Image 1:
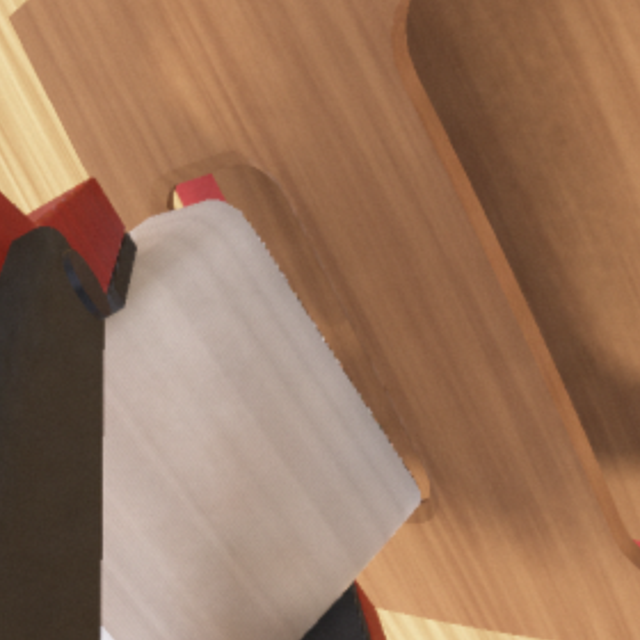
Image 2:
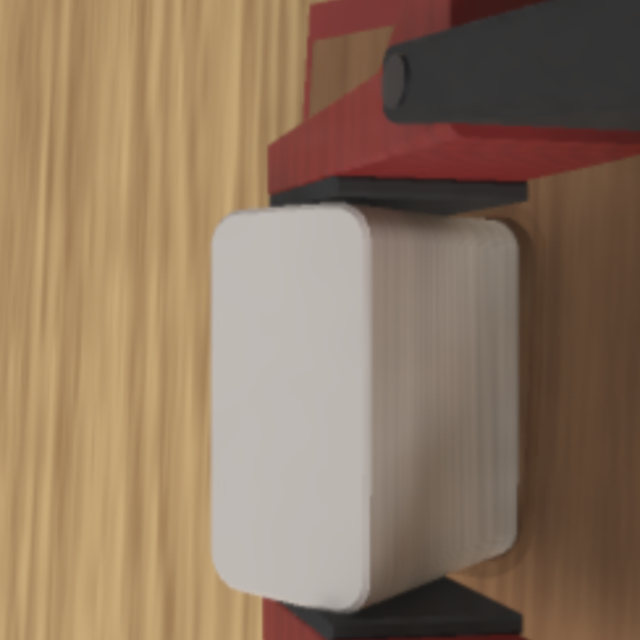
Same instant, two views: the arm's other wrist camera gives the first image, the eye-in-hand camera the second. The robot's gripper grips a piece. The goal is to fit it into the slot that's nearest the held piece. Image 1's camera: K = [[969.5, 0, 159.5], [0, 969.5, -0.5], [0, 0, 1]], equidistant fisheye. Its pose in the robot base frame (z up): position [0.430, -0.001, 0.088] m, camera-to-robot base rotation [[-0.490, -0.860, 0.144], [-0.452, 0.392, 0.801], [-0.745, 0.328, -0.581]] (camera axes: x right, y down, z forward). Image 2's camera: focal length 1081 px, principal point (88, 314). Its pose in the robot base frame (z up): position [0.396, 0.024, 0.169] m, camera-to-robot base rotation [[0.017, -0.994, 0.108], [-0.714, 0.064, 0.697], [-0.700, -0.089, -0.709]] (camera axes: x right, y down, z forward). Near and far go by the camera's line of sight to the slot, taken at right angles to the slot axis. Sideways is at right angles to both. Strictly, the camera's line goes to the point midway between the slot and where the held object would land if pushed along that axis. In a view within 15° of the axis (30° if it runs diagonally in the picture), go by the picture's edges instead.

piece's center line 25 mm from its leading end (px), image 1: (126, 507)
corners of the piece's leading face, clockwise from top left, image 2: (377, 230), (515, 223), (514, 554), (376, 531)
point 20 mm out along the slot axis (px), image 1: (159, 449)
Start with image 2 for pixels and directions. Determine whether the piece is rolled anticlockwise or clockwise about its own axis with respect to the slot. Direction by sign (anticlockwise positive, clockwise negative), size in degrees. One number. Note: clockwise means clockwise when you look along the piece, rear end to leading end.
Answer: 0
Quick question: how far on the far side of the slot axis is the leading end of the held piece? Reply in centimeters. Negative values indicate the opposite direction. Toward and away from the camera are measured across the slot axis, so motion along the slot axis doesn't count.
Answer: -0.16
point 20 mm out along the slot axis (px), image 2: (364, 377)
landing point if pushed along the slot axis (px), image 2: (450, 385)
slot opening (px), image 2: (439, 384)
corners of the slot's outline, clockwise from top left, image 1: (148, 195), (256, 159), (438, 513), (311, 499)
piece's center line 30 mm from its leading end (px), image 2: (320, 400)
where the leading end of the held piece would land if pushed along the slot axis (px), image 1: (297, 353)
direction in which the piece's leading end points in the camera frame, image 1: [0.69, -0.42, 0.59]
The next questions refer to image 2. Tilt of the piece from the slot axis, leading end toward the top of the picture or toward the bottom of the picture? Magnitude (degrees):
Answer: up, 6 degrees
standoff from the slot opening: 0.23 cm
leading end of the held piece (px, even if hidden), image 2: (442, 385)
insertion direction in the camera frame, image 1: [0.74, -0.33, 0.58]
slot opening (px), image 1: (288, 352)
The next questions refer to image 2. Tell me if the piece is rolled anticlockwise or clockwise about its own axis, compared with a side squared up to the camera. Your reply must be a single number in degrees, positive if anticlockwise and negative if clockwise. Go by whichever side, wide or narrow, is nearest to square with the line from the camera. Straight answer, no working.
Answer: -10
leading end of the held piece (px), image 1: (283, 363)
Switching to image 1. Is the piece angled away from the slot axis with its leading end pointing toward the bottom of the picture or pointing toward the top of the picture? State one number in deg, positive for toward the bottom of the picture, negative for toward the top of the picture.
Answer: -5
